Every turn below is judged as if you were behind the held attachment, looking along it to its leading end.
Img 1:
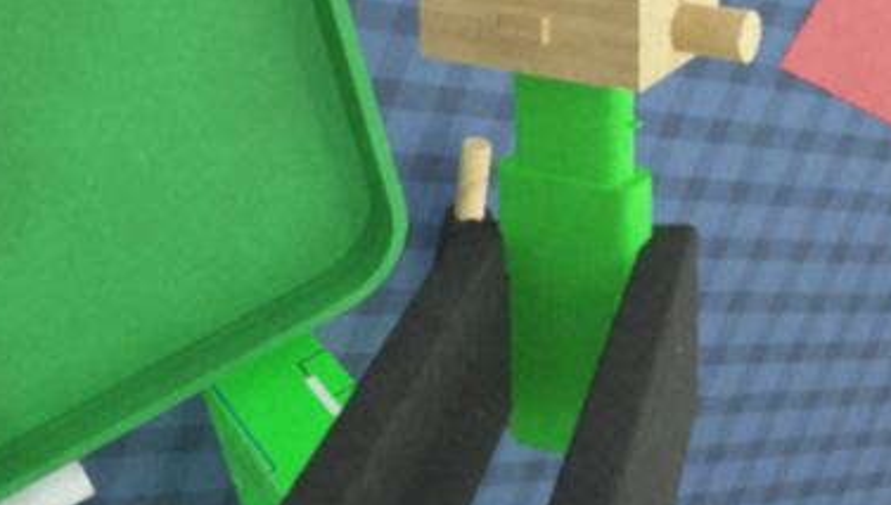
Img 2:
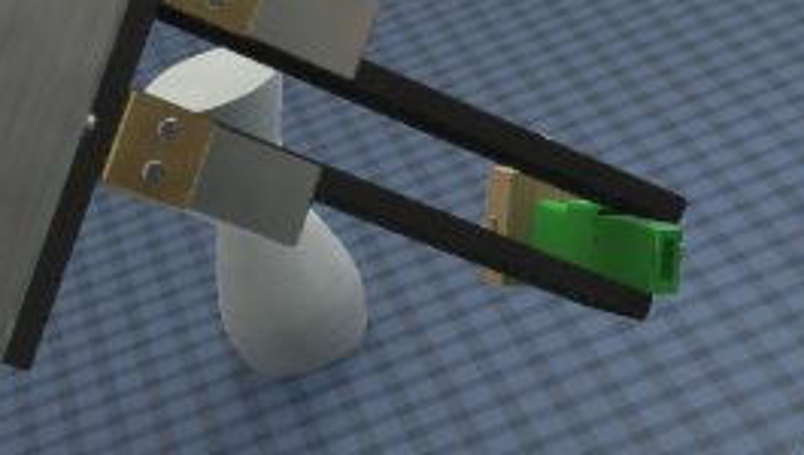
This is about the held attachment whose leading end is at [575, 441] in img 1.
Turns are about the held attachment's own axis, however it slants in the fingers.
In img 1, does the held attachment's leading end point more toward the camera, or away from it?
Away
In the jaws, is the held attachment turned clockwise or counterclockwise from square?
Clockwise
